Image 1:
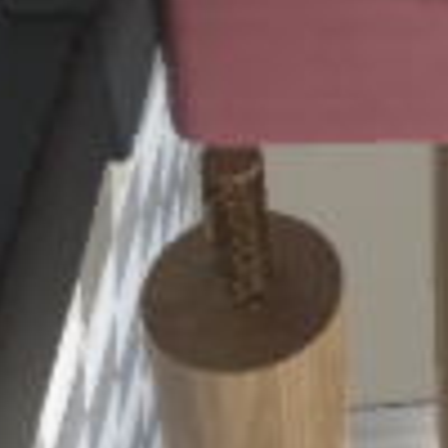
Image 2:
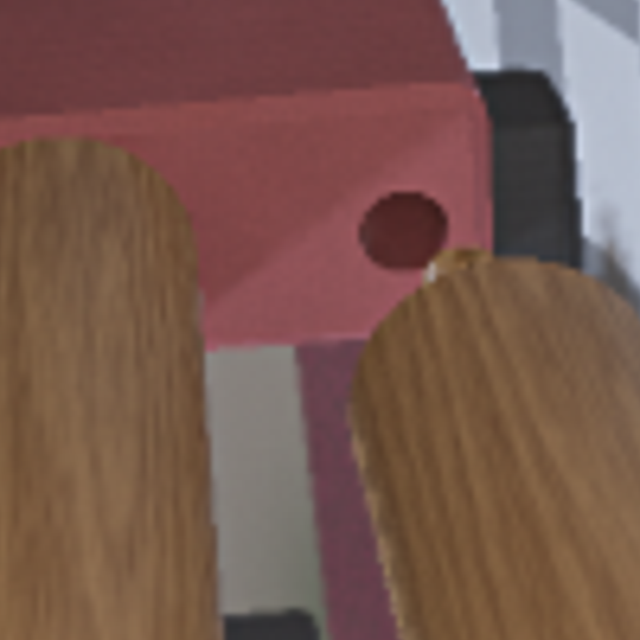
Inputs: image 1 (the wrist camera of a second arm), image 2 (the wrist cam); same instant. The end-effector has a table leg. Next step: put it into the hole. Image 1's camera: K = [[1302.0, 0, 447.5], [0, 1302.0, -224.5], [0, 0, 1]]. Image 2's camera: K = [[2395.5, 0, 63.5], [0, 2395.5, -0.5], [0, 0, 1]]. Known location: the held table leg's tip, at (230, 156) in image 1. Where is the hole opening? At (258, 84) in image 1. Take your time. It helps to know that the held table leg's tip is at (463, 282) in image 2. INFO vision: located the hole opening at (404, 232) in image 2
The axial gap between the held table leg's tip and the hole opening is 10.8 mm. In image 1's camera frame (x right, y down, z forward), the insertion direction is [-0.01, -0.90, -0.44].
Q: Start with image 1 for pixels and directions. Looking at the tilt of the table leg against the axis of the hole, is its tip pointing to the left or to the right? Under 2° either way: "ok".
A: ok
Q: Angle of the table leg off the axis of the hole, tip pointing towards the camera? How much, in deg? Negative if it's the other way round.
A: 1
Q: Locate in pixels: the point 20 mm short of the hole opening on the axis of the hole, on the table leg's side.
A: (269, 211)
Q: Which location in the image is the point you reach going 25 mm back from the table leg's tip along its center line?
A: (244, 301)
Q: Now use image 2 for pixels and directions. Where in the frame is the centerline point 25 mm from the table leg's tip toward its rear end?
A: (512, 418)
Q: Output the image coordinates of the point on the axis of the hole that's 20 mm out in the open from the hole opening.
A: (431, 332)
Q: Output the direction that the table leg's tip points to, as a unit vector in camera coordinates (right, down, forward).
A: [0.00, -0.33, 0.94]
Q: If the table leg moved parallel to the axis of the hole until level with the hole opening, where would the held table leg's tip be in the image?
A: (447, 229)
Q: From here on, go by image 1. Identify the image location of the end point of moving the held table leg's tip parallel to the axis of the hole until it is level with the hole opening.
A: (223, 85)
